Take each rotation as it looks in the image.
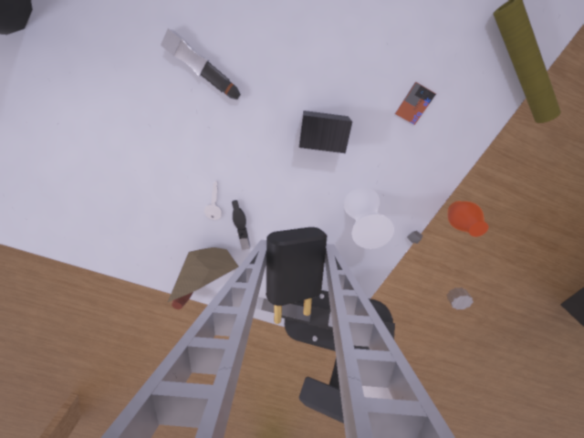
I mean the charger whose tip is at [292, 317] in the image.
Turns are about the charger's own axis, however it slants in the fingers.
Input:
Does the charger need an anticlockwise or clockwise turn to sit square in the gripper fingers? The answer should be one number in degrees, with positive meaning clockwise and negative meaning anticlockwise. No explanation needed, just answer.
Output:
27
